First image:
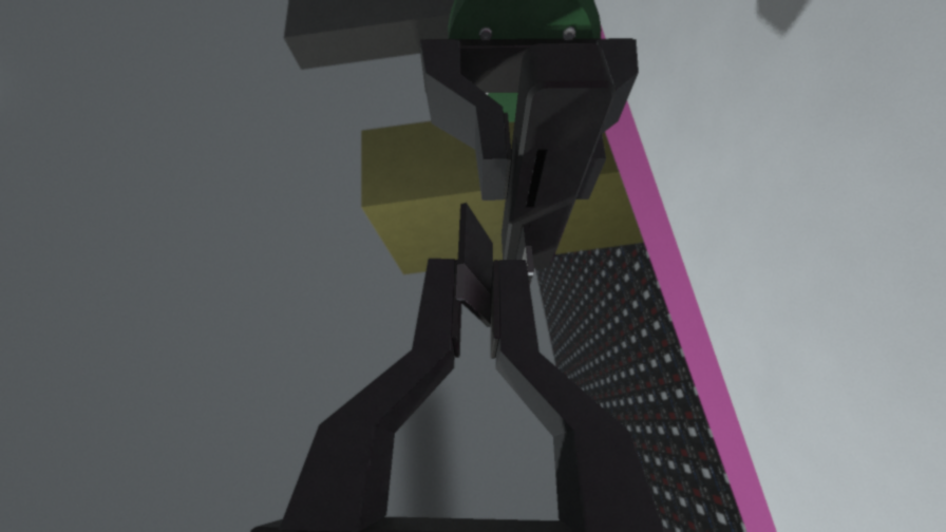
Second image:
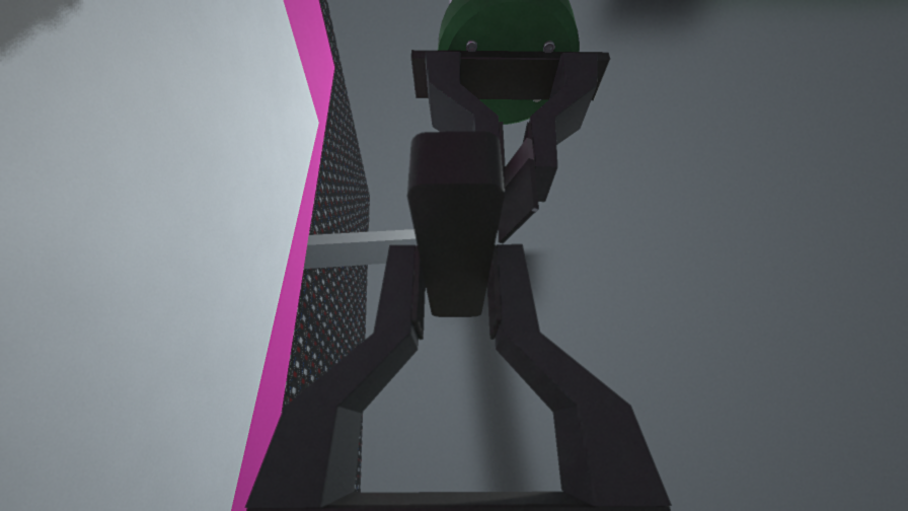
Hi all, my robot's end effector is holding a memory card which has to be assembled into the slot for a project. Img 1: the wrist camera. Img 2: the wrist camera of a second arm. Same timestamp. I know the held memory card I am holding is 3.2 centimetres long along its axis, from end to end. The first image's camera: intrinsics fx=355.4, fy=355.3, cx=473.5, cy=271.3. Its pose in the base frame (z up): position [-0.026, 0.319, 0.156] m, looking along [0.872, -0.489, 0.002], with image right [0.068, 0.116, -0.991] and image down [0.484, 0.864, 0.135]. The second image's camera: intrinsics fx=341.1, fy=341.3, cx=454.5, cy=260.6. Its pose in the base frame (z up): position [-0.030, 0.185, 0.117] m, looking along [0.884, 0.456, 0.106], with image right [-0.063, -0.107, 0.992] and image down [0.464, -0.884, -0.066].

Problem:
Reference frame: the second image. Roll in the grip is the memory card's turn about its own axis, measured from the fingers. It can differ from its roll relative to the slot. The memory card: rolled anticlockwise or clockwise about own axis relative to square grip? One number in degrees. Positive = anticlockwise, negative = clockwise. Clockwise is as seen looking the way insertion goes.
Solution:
+22
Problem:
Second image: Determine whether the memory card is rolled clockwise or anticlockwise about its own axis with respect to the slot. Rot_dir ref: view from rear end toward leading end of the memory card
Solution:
Anticlockwise
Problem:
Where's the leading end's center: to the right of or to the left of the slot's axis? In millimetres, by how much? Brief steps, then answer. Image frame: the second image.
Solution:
Leading end at (517, 227), slot at (469, 210)
Gap along the axis ≈ 3.9 mm
Pushed straight in, it lands at (518, 236)
Its miss has a component of 46.0 px to the right
Scale that way ≈ 3.09 px/mm
Offset = 46.0 / 3.09 = 14.9 mm
Answer: Right, 14.9 mm
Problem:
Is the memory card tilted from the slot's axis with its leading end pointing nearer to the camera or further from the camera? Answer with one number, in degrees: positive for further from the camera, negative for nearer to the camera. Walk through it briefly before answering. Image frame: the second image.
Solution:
Leading end at (517, 227)
30 mm back along its center line: (512, 164)
If it were straight, that would be at (510, 163)
The difference has a component of 0.9 px further from the camera
At about 1.81 px/mm, that's 0.9 / 1.81 = 0.5 mm
Its rear end leans asin(0.5 / 30) = 1° that way, so its leading end points nearer to the camera
Answer: -1
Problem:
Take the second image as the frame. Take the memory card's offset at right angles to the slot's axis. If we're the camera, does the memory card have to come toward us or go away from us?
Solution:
toward us
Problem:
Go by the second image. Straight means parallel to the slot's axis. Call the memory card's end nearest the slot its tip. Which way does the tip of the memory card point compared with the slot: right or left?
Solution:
Left
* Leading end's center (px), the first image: (477, 224)
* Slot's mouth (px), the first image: (535, 181)
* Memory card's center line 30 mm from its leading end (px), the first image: (476, 307)
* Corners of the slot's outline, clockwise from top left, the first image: (537, 150), (547, 150), (533, 208), (525, 208)
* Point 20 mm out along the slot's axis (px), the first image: (542, 236)
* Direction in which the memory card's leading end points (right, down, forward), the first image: [0.02, -0.88, 0.48]
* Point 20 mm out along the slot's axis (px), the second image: (468, 161)
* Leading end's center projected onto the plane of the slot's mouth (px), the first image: (477, 215)
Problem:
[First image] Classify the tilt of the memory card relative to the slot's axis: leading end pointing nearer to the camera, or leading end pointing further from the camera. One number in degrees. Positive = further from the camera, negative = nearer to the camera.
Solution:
0
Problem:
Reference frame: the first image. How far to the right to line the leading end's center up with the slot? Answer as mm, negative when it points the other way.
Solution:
+19.0
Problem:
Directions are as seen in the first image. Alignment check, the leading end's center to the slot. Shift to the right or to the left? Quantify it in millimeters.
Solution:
Right, 19.0 mm
